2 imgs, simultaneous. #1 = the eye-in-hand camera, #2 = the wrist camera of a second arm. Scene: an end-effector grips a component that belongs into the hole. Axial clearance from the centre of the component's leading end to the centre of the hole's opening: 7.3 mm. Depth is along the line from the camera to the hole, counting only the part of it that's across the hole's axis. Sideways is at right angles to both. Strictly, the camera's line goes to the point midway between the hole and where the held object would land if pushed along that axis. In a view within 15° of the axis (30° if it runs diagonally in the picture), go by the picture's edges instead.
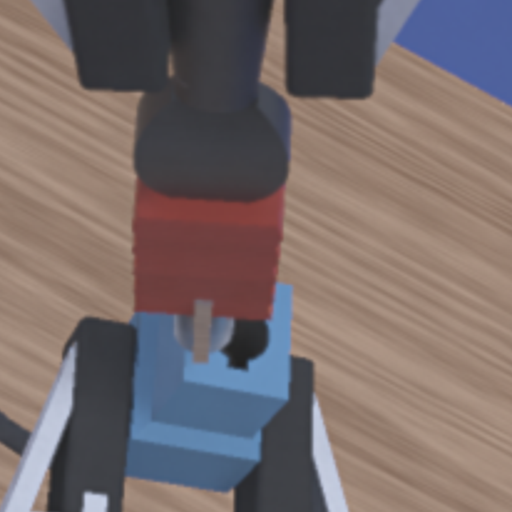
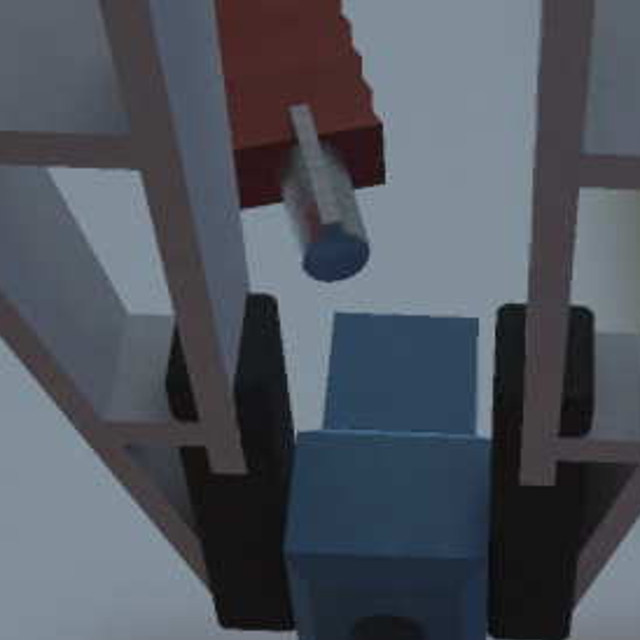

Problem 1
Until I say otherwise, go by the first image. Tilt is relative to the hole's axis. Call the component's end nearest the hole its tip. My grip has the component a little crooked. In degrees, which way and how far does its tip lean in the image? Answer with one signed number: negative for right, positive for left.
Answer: -13.6°
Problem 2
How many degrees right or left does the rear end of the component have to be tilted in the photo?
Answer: 13.6° right.
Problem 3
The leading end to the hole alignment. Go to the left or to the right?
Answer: right
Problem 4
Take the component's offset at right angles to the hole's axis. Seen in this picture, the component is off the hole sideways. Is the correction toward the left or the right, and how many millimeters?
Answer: Toward the right, 3.0 mm
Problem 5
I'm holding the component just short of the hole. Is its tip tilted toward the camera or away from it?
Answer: Away from the camera.
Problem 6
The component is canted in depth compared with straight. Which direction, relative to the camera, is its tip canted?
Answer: Away from the camera
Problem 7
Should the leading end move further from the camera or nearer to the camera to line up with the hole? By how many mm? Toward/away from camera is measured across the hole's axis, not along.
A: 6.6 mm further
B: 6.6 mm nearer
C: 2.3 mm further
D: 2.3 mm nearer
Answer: A
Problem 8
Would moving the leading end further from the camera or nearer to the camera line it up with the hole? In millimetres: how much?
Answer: 6.6 mm further
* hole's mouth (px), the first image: (239, 331)
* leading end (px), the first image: (202, 328)
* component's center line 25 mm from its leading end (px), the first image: (209, 199)
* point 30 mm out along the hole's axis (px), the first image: (355, 189)
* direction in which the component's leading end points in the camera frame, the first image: [-0.09, 0.49, 0.87]
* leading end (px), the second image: (336, 258)
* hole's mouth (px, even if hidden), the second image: (408, 369)
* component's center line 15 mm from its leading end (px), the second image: (296, 120)
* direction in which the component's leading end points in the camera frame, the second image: [0.26, 0.86, -0.45]
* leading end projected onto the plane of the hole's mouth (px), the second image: (328, 330)
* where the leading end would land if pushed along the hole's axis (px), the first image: (179, 358)
